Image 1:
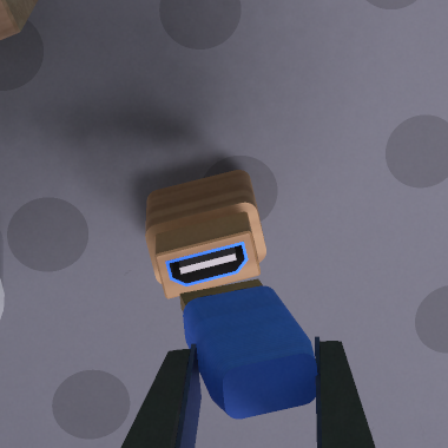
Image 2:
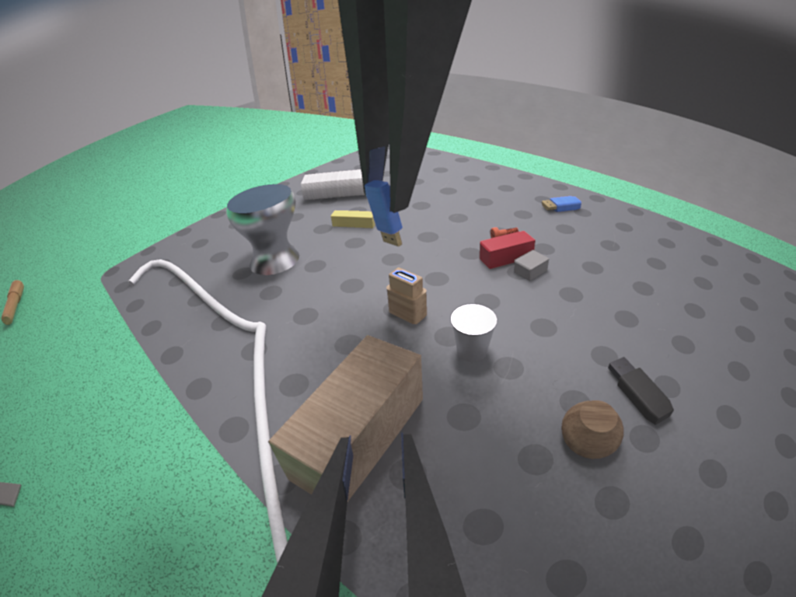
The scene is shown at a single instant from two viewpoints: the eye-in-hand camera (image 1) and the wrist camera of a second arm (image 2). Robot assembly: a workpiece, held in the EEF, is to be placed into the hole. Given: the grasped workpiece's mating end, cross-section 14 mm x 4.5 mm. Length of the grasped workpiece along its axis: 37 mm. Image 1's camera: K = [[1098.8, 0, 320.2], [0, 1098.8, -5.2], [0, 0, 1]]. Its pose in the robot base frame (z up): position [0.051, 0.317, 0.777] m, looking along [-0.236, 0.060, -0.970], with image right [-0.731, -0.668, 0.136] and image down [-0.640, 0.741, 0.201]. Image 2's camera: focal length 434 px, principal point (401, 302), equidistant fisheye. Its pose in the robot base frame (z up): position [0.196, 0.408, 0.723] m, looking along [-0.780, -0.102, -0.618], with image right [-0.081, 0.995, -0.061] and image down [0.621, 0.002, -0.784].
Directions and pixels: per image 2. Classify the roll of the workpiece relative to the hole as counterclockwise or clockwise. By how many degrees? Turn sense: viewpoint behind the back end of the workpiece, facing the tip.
Clockwise, 8 degrees

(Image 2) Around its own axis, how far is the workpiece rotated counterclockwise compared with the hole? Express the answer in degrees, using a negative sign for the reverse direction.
-8

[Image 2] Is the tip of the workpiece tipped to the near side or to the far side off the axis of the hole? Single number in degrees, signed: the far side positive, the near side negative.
-3

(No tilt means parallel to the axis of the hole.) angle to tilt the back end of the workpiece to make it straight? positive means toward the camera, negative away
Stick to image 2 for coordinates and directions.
+3°

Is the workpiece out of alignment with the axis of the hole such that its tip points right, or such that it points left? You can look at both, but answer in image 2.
Right

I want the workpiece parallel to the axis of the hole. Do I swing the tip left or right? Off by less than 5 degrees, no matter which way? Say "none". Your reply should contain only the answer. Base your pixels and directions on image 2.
Left

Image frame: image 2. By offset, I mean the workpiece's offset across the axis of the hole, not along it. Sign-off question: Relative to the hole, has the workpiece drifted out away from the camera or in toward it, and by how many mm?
In toward the camera, 2.2 mm

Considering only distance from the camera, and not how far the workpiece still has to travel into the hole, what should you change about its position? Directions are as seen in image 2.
Move it farther from the camera

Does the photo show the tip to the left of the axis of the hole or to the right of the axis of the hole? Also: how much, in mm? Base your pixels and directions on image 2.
Left, 5.3 mm

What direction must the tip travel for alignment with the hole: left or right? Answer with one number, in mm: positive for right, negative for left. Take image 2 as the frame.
5.3

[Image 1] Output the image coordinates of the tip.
(220, 297)

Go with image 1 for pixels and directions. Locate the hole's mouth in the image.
(208, 265)

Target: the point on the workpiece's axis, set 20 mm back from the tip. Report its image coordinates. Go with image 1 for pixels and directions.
(245, 341)

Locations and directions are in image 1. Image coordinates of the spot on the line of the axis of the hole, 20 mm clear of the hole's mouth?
(212, 314)

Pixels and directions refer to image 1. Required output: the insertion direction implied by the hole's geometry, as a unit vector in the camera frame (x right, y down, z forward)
[-0.14, -0.20, 0.97]

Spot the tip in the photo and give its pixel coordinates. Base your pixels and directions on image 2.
(393, 242)

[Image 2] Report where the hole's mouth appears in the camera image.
(405, 275)

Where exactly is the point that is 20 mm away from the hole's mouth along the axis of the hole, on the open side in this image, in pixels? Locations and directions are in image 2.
(403, 247)

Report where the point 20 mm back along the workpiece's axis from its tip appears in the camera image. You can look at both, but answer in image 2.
(384, 211)

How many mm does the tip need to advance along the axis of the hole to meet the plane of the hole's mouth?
24.7 mm

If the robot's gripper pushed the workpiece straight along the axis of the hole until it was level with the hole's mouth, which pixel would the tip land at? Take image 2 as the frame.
(396, 278)

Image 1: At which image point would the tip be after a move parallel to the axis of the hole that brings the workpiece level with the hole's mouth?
(214, 238)

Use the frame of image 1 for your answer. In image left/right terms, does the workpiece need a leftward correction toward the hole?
Yes

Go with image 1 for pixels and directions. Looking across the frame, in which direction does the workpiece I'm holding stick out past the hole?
To the right.

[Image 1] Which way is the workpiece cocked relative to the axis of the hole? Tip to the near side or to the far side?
Far side

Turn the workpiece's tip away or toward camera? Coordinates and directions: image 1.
toward
